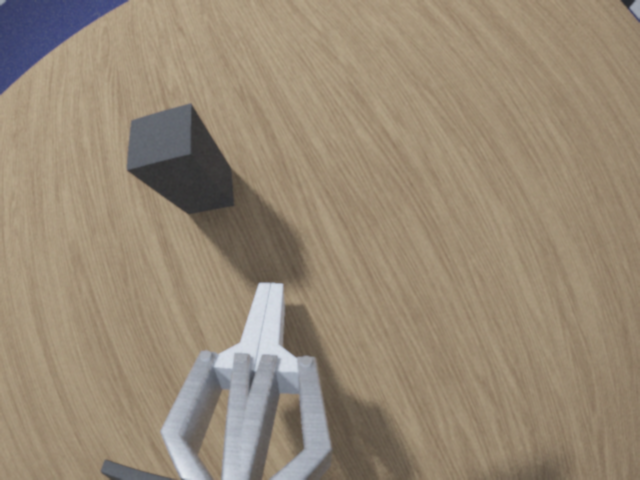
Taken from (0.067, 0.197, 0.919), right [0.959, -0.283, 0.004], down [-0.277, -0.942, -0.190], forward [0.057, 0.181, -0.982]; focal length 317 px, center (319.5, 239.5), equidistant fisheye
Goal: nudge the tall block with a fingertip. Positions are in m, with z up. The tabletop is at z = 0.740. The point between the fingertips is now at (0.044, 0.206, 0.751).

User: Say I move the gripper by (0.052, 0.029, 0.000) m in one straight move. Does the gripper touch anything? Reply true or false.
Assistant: false

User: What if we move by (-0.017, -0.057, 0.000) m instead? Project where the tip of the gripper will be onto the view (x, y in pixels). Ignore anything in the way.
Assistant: (272, 403)
